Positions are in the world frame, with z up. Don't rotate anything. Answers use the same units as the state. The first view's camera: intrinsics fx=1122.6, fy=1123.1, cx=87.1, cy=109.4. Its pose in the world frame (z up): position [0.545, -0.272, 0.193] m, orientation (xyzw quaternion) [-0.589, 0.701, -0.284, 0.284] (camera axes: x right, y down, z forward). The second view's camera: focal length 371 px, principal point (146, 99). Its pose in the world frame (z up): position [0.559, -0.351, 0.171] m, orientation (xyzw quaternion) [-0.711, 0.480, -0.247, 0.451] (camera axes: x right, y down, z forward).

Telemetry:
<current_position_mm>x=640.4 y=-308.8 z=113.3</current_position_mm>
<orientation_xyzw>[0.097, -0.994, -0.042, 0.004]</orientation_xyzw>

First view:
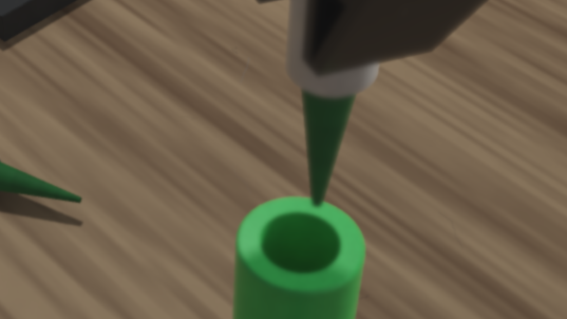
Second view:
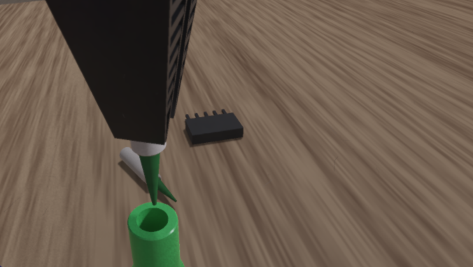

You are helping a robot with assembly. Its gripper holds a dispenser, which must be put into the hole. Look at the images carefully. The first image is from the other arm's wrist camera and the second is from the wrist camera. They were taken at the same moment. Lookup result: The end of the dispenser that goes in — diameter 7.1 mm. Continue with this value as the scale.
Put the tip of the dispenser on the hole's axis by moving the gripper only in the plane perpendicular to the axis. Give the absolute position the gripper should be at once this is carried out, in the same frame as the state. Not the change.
x=640.9 y=-307.2 z=113.3
